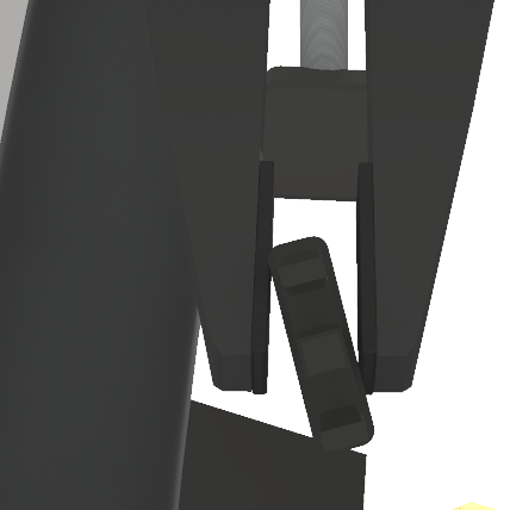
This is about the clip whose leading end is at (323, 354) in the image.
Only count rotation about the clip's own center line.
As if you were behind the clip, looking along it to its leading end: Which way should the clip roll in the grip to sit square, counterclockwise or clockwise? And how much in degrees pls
Counterclockwise, 15.3°
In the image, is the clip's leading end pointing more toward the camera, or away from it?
Toward
